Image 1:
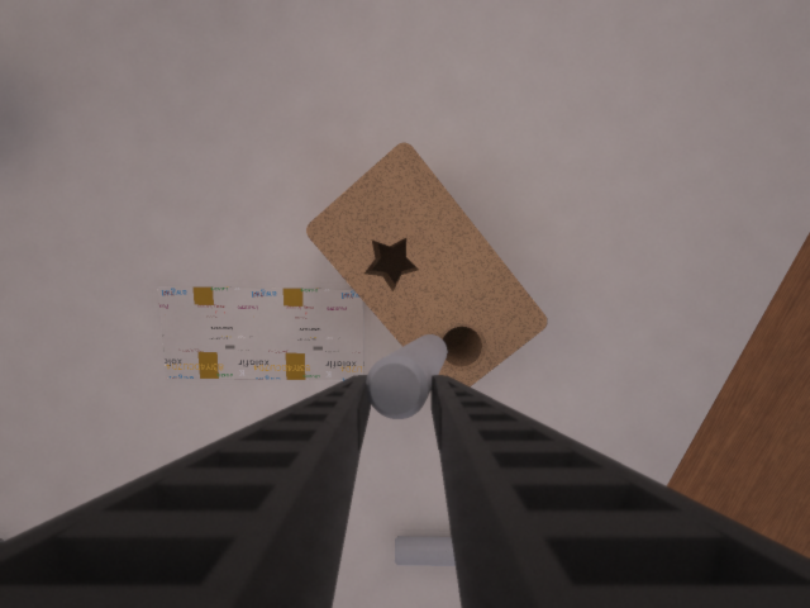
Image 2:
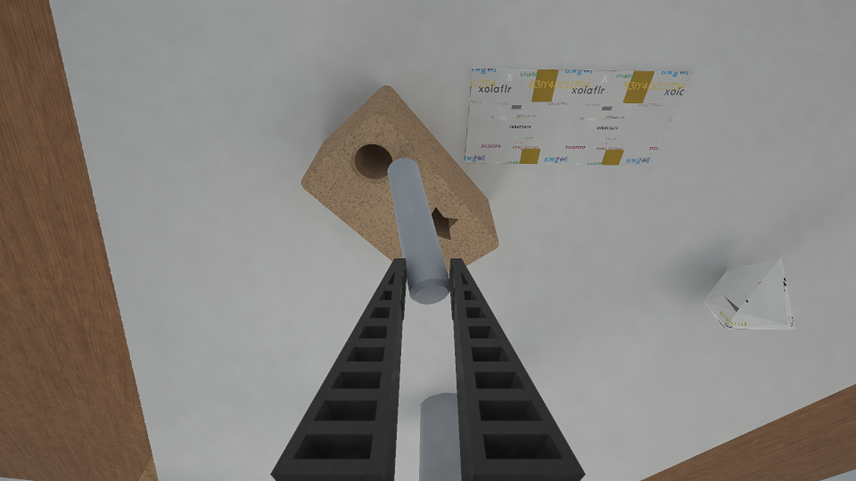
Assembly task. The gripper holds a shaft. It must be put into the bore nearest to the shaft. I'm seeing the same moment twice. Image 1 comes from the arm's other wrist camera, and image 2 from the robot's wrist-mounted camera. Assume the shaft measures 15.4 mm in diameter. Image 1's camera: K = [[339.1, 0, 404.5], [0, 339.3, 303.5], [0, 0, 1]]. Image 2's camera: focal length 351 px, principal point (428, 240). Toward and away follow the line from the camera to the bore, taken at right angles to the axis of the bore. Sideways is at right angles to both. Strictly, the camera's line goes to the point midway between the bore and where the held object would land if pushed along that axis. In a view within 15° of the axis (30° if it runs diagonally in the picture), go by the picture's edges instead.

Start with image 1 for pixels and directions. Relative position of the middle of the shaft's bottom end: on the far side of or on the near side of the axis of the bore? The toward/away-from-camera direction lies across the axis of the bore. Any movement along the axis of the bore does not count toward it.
Near side
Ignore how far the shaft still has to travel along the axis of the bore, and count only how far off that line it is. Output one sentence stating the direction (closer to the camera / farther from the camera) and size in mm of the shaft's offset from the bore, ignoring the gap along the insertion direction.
The shaft is 6.2 mm closer to the camera.
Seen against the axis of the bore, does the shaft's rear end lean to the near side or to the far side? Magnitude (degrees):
13° to the near side
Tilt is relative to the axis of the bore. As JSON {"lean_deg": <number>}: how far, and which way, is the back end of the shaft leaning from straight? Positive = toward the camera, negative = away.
{"lean_deg": 13}
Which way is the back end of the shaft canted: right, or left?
It's canted left.
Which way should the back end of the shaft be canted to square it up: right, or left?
It should be canted right.
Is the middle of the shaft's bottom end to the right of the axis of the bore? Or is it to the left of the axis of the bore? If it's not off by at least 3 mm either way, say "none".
Left
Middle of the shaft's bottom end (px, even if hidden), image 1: (430, 351)
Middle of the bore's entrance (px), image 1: (462, 347)
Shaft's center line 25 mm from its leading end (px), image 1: (423, 358)
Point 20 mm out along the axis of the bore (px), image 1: (470, 360)
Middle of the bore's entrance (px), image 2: (373, 163)
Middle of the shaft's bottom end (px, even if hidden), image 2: (402, 169)
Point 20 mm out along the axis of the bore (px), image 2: (368, 183)
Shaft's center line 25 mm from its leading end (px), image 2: (410, 202)
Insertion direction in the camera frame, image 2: [0.00, -0.63, 0.78]
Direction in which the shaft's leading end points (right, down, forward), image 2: [-0.18, -0.73, 0.66]
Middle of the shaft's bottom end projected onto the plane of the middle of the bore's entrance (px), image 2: (403, 163)
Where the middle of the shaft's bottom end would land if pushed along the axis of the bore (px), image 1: (429, 347)
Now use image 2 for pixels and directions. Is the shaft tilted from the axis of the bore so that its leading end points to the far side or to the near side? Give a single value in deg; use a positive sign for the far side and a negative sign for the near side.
-7
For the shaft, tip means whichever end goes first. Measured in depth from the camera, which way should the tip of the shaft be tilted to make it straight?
Away from the camera
